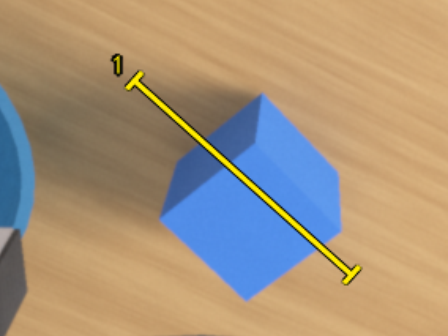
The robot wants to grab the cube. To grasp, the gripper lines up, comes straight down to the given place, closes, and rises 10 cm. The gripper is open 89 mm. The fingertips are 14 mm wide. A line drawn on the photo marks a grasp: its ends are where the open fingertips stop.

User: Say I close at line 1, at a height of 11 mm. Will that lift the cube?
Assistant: Yes.
